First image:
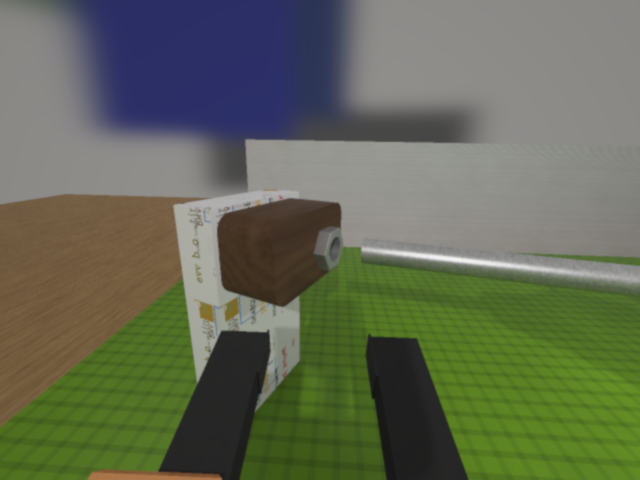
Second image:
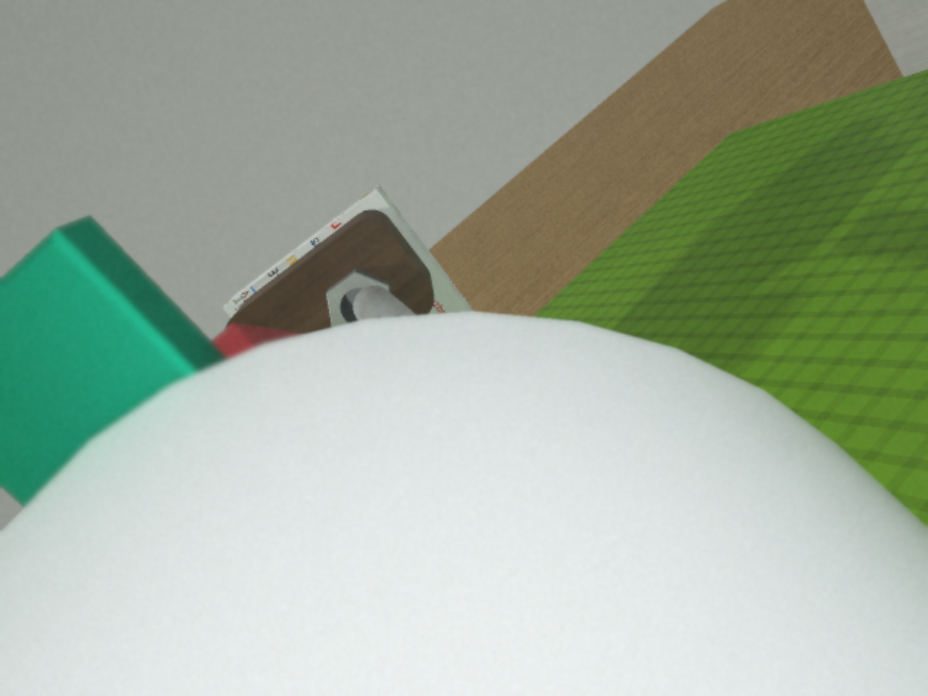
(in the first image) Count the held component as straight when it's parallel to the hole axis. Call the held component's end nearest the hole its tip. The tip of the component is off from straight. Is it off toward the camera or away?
toward
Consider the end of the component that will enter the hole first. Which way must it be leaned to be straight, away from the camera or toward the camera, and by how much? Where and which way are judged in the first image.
Away from the camera, 10°
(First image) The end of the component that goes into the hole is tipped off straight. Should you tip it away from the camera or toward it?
away
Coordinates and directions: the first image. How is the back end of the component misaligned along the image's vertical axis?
Tilted up
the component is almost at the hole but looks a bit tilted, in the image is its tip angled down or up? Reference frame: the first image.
its tip is angled down.
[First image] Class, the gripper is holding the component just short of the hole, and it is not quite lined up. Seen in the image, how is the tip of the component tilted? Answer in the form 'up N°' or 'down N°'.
down 3°
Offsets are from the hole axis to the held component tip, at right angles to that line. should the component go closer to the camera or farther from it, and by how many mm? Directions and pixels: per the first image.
closer to the camera, 6 mm
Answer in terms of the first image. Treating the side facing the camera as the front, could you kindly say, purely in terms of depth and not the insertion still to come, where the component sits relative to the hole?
Behind it
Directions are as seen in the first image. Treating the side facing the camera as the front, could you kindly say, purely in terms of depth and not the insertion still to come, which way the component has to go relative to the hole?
Toward the front
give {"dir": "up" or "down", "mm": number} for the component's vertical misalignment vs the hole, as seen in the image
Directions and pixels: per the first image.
{"dir": "up", "mm": 2}
